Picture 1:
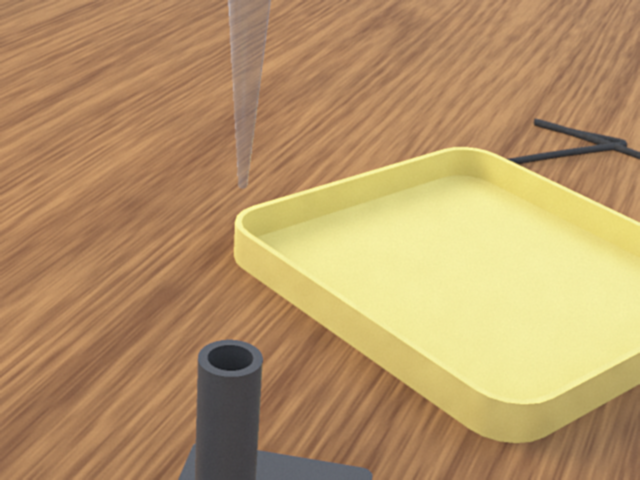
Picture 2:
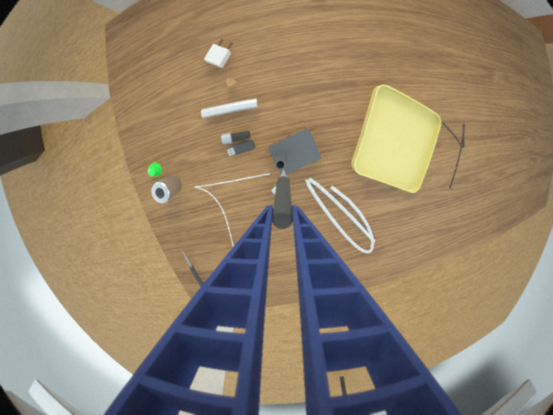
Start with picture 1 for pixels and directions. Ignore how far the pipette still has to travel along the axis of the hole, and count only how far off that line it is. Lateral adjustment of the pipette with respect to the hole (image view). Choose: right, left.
Left
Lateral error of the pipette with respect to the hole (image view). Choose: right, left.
Right
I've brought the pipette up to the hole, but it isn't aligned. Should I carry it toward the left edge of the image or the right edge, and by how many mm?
The left edge, 1.1 mm
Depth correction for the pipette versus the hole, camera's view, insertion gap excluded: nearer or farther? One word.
nearer
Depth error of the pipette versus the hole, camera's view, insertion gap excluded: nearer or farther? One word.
farther
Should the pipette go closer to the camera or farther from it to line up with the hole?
Closer
